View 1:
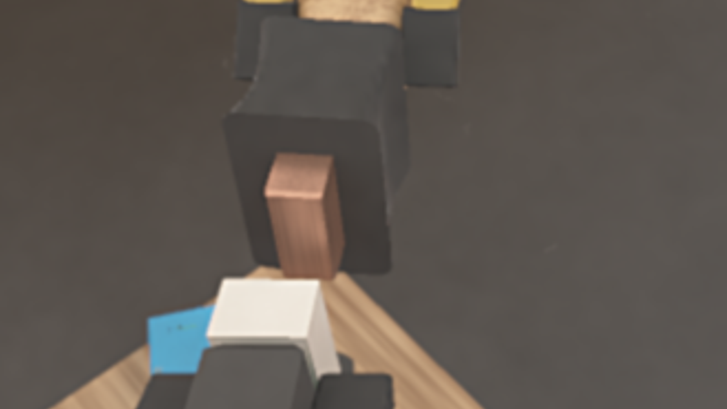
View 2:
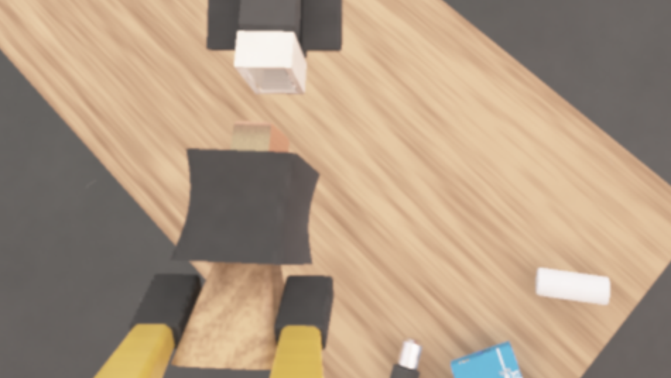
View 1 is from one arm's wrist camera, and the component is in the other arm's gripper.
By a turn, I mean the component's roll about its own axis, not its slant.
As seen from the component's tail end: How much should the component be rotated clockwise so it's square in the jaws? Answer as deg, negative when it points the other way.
0
